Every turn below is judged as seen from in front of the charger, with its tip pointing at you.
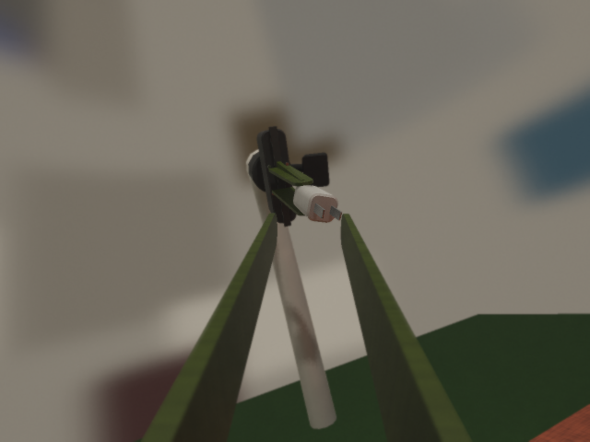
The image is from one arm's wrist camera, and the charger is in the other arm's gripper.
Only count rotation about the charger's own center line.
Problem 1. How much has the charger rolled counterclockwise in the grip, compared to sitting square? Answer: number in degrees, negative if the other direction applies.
-19
